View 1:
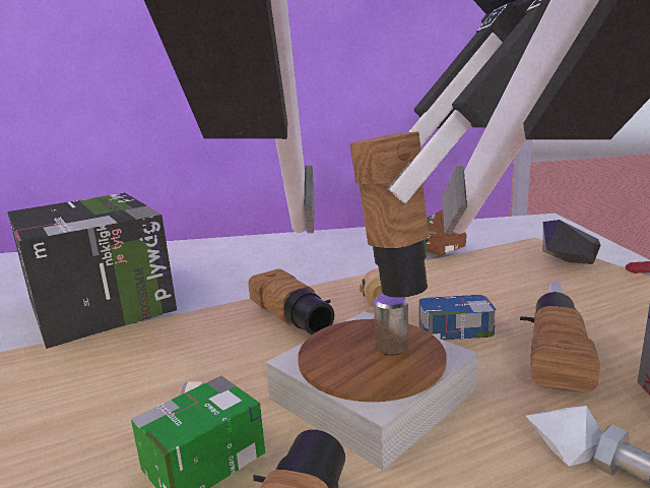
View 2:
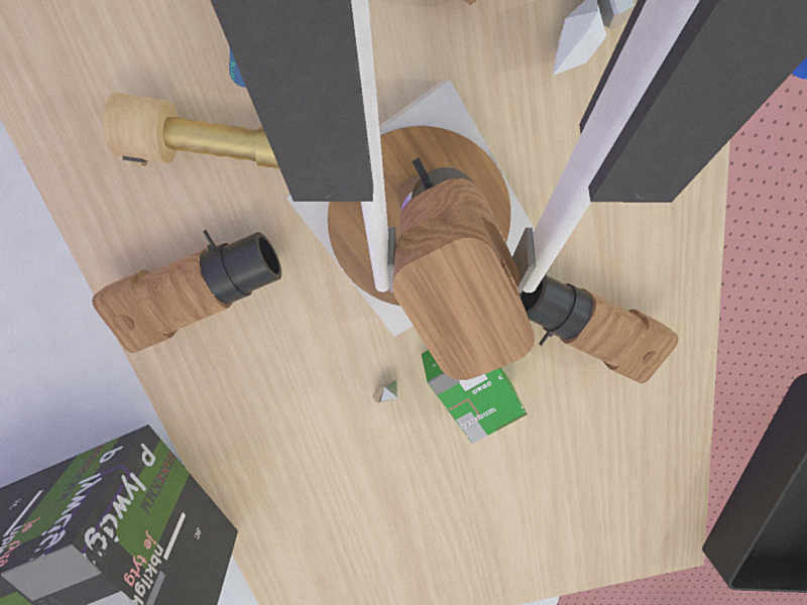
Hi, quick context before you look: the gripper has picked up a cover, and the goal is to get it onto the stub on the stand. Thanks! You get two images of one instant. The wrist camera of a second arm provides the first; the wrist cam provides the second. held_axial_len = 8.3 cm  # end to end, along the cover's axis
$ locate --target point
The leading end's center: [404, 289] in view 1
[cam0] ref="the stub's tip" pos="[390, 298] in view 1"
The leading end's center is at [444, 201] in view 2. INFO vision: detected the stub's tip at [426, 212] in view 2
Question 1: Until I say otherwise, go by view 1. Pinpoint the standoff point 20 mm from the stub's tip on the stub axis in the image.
[390, 265]

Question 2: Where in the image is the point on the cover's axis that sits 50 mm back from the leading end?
[392, 200]

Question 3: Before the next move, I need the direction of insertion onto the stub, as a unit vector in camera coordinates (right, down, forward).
[0.05, 0.95, 0.31]

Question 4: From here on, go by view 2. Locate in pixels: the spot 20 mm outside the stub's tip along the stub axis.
[433, 226]

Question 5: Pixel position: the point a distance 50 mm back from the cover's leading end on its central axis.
[454, 255]

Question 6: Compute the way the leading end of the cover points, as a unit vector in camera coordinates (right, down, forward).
[0.02, -0.49, 0.87]

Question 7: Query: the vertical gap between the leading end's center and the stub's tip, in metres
0.008 m

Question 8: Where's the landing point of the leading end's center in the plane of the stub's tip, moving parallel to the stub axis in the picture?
[441, 196]

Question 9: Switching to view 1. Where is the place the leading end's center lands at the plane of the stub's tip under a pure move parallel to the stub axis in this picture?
[404, 301]

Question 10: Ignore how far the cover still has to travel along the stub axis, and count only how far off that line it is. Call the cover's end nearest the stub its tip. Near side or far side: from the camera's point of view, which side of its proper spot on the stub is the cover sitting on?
Near side

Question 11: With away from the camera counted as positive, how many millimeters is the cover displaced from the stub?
-3 mm

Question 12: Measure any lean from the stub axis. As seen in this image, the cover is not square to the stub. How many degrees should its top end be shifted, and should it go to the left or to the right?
7 degrees, to the right

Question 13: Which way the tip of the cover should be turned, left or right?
It should be turned to the left.

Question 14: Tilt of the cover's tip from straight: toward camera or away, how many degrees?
Toward, 3°

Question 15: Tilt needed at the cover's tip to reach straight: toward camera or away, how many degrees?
Away, 3°

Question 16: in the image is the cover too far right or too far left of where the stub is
too far right

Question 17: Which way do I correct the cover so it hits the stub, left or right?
left
